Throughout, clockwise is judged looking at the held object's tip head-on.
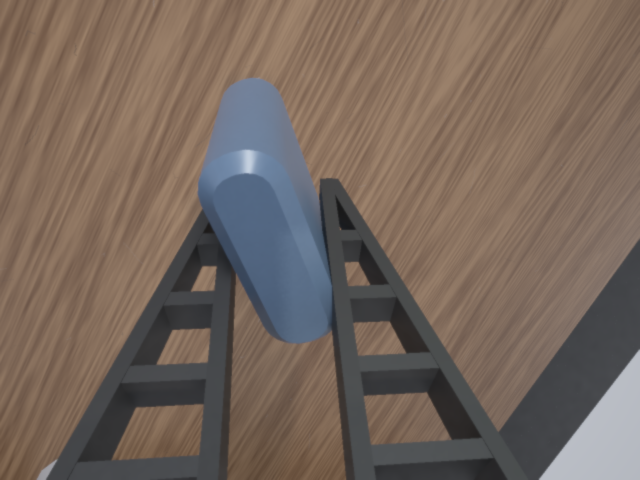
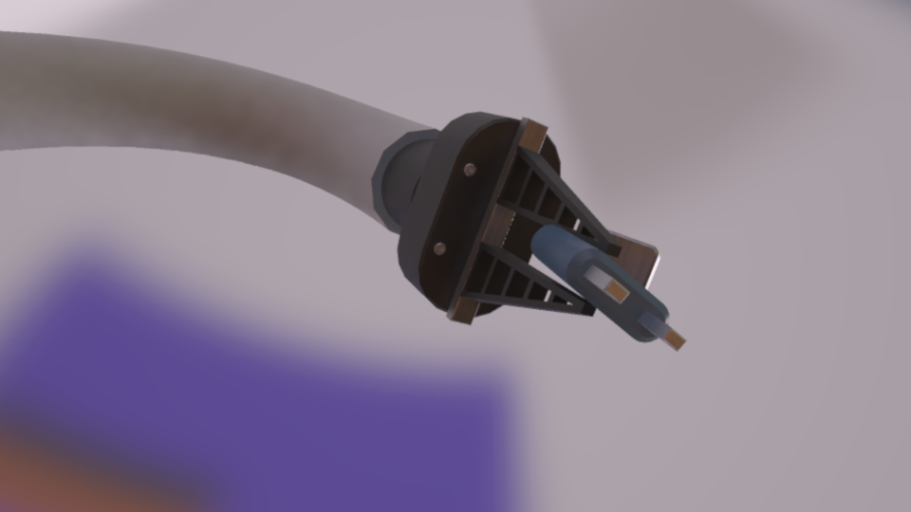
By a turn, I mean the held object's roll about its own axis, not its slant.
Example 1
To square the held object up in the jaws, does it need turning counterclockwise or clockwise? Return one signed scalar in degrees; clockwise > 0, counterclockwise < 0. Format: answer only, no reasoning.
-19

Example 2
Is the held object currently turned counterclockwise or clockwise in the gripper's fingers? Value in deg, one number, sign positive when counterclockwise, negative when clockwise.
-19
